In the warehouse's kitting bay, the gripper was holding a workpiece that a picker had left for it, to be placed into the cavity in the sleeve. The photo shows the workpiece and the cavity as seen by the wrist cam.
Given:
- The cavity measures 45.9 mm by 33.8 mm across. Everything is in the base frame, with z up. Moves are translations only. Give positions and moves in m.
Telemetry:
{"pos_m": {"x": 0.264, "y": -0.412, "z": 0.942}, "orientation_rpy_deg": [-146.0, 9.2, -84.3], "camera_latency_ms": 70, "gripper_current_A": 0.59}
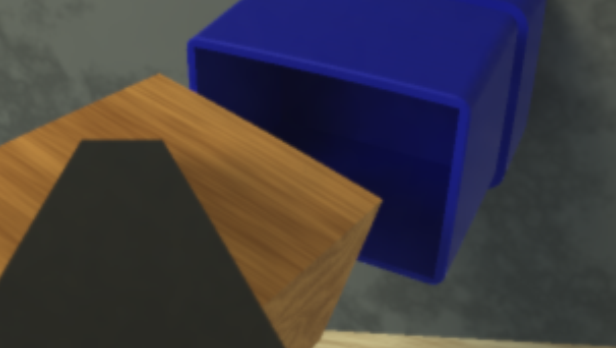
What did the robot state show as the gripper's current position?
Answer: {"x": 0.264, "y": -0.412, "z": 0.942}
